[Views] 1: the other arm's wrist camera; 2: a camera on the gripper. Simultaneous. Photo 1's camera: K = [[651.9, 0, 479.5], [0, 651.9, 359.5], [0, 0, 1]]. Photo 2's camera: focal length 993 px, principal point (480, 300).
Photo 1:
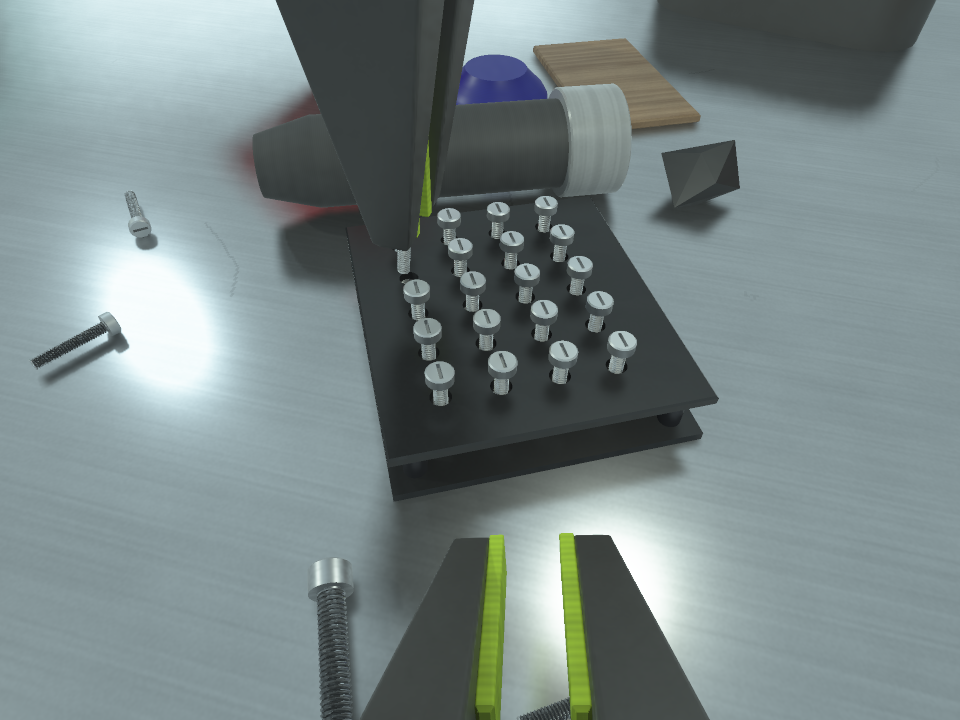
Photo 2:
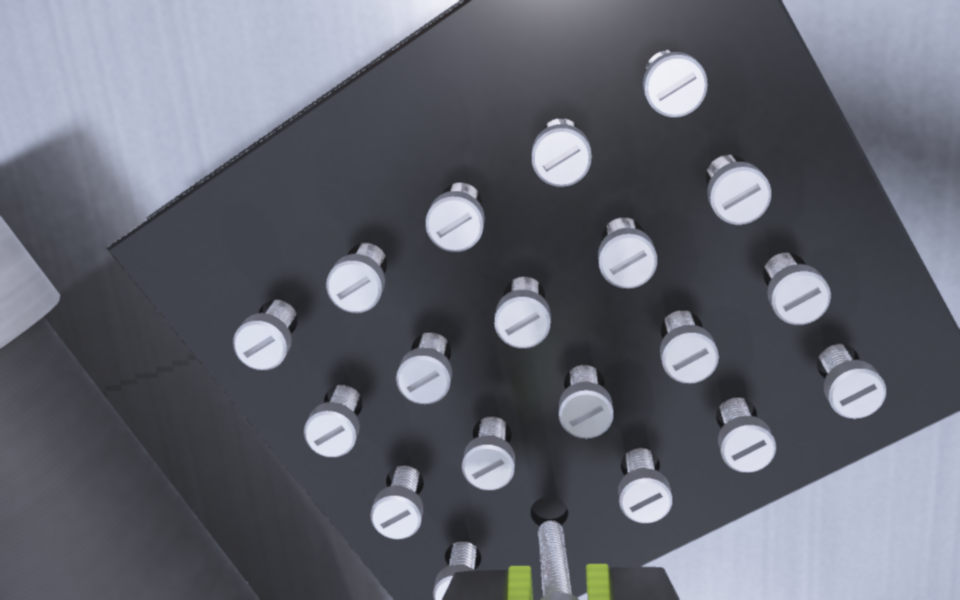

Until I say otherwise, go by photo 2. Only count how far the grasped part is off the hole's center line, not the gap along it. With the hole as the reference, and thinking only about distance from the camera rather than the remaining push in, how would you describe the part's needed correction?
Closer to the camera

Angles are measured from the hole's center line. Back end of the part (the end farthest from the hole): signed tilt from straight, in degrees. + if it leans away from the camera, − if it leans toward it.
-6°

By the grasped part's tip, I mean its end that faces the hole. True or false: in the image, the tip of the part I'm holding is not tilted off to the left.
False

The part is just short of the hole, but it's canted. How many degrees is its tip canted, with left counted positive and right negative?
+3°
